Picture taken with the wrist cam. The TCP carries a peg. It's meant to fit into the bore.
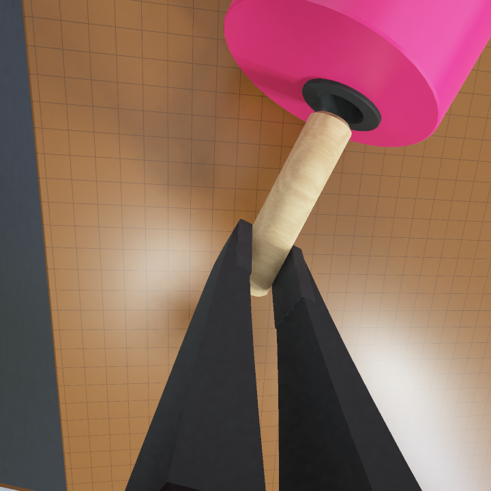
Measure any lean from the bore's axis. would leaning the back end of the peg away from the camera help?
yes
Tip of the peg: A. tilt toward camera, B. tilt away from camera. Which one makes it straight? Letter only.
A
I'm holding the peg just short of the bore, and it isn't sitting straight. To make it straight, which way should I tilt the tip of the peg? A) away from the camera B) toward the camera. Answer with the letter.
B
